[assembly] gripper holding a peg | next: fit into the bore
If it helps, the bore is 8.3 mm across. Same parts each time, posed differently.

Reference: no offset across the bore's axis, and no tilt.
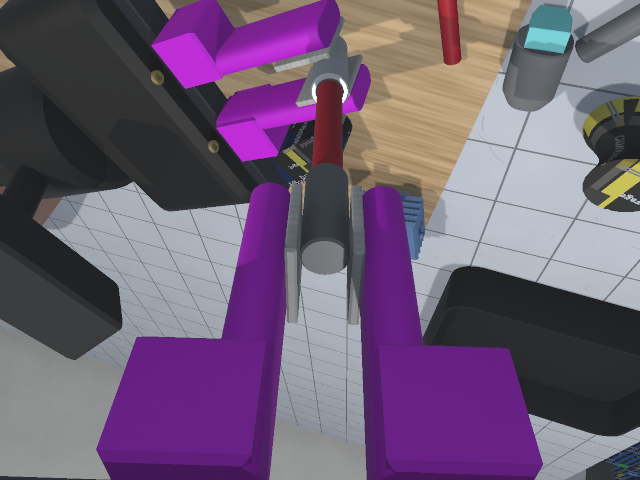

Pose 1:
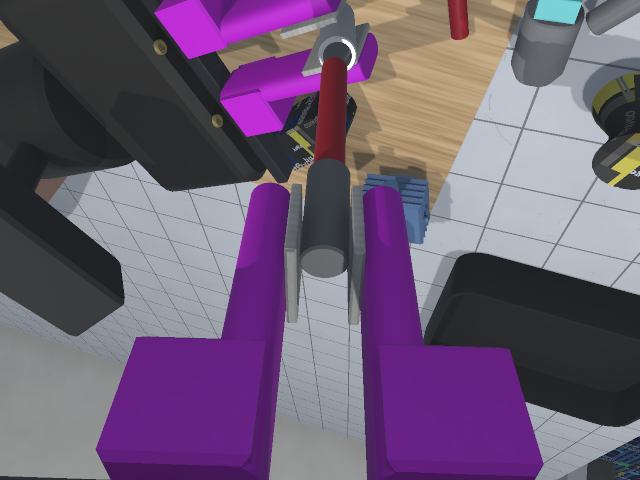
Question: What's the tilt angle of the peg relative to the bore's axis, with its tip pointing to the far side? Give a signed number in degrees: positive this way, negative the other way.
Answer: -7

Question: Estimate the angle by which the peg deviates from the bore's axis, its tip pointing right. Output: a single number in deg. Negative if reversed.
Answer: 1
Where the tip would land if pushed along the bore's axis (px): [334, 63]

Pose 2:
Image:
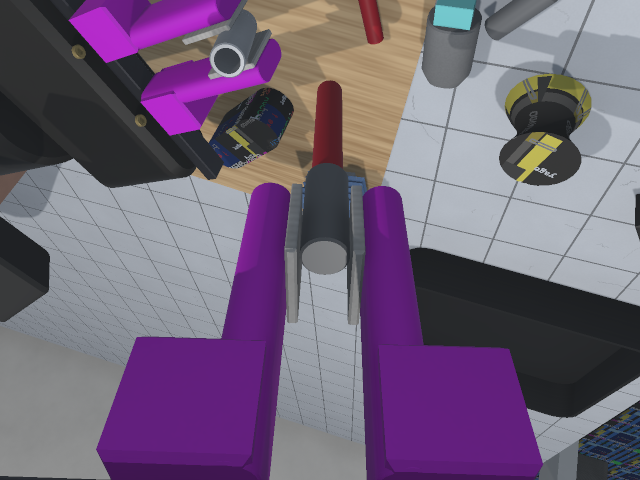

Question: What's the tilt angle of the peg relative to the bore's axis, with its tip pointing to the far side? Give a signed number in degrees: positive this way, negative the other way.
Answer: 0

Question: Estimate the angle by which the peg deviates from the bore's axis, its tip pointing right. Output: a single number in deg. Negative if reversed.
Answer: 0
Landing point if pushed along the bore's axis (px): [330, 71]

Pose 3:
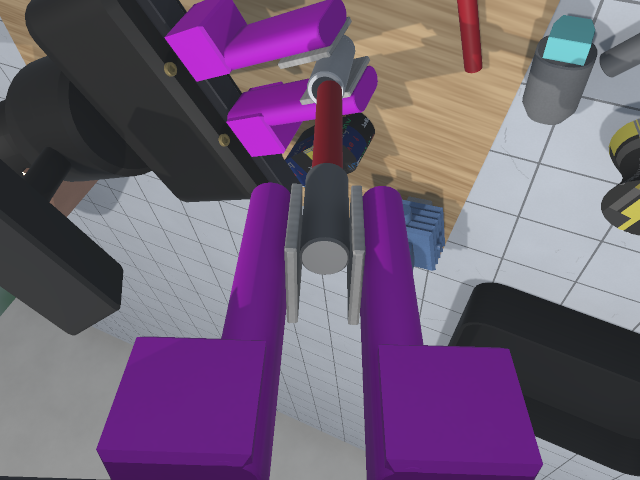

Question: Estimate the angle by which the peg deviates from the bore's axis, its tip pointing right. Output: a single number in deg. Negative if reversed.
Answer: -7
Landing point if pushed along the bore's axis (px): [329, 91]

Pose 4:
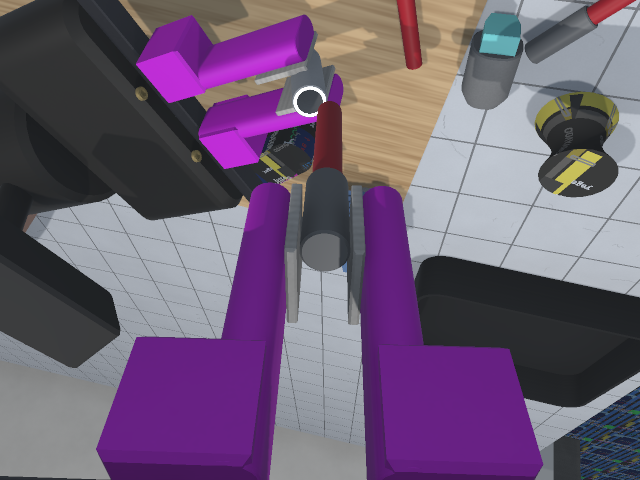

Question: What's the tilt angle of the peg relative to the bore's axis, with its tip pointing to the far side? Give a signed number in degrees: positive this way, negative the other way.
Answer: 7

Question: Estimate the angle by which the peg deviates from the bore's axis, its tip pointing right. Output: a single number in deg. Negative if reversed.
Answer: 4
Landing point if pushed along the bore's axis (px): [326, 95]

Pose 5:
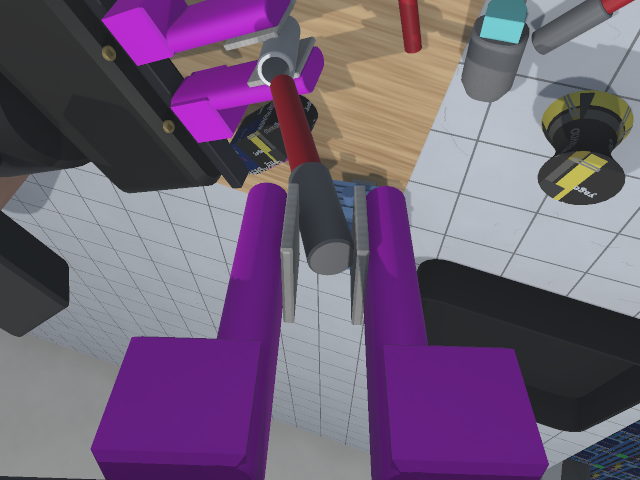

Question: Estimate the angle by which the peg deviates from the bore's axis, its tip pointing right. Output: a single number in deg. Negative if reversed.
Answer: -12
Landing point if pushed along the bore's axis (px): [283, 79]

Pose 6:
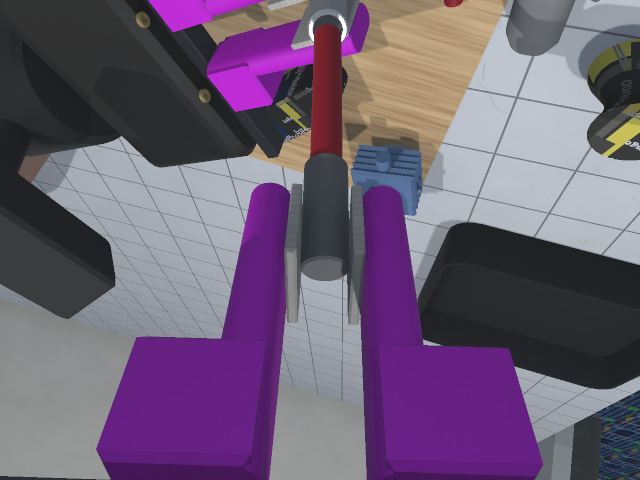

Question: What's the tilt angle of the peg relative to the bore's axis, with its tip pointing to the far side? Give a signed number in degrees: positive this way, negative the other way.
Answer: -13

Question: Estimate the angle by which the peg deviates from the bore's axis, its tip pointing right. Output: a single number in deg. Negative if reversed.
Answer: 1
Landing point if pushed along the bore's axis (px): [327, 28]

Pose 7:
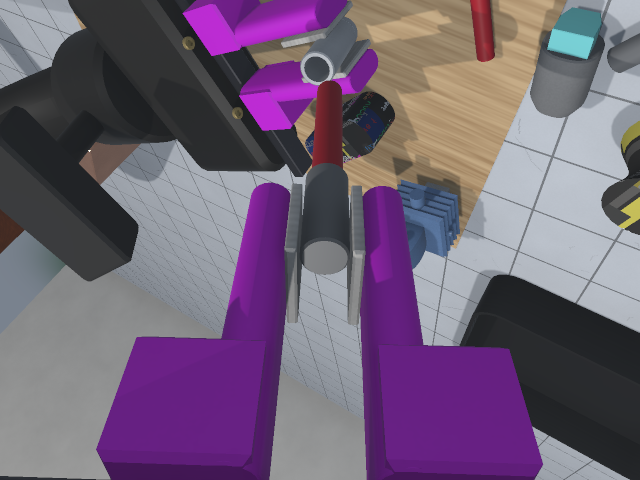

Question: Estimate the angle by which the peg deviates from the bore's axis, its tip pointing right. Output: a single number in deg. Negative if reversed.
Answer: -15
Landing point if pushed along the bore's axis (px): [340, 73]
